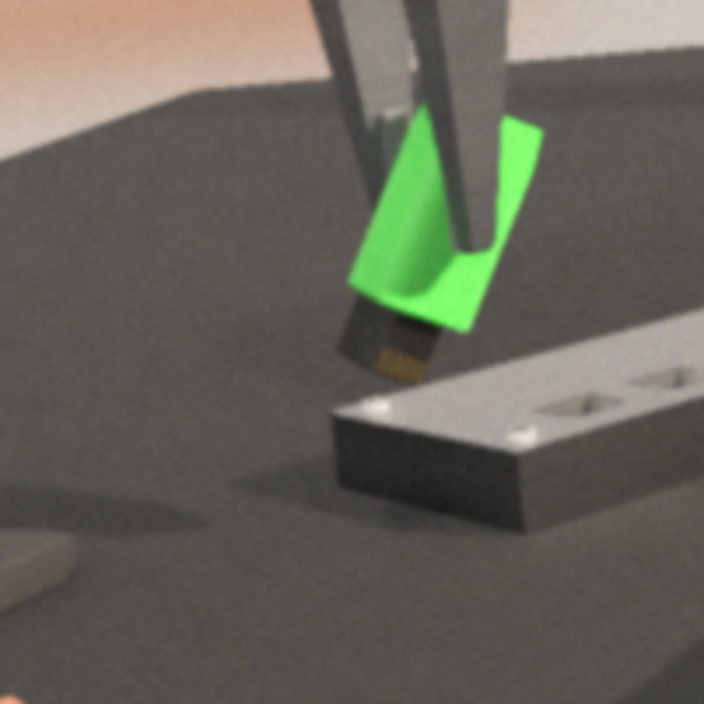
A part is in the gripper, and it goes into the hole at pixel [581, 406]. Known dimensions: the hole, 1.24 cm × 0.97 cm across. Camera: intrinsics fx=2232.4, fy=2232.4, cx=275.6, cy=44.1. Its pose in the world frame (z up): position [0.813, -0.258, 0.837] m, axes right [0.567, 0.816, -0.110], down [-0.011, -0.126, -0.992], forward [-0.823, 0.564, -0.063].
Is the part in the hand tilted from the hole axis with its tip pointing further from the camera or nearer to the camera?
nearer

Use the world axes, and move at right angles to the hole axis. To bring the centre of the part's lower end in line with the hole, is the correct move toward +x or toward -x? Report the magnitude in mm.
+x, 5 mm

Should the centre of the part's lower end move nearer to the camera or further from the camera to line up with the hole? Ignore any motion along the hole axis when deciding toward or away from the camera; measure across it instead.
further

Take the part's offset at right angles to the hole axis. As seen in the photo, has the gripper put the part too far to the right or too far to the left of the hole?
It has put it too far to the left.

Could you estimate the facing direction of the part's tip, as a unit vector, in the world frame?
[-0.22, -0.42, -0.88]

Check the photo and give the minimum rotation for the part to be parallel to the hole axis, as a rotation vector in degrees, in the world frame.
[25, -13, 0]

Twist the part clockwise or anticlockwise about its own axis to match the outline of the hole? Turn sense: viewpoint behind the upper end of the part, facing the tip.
anticlockwise
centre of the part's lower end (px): (381,371)
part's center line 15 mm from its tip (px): (418,279)
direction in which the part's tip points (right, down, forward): [-0.37, 0.93, 0.00]
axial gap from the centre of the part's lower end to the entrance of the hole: 13 mm
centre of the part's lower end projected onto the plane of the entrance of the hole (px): (390,452)
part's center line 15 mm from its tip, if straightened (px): (371,273)
